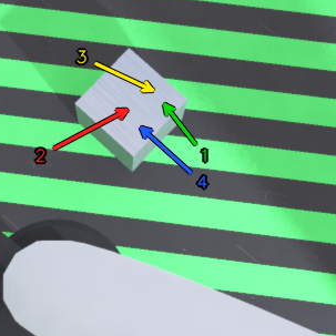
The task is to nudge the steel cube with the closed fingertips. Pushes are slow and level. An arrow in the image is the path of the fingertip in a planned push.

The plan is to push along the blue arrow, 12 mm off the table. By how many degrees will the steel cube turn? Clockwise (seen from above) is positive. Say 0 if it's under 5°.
0
